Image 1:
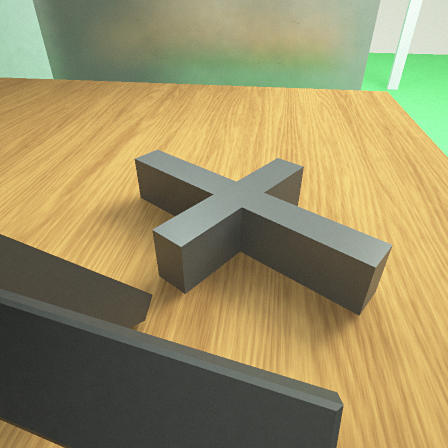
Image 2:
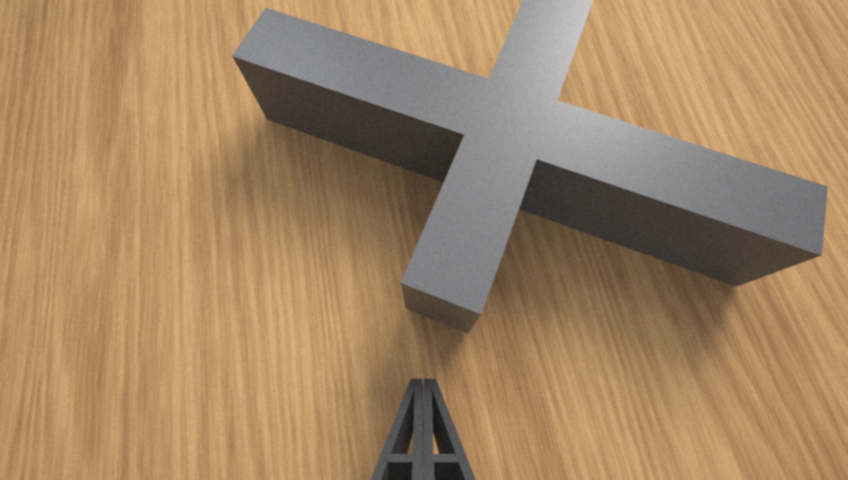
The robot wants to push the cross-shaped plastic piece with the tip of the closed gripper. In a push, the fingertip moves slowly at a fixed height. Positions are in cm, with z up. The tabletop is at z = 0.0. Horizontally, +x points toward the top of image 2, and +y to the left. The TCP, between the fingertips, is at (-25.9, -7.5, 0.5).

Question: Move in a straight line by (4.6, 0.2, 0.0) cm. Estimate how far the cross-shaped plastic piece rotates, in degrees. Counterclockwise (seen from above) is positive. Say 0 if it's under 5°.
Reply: -18
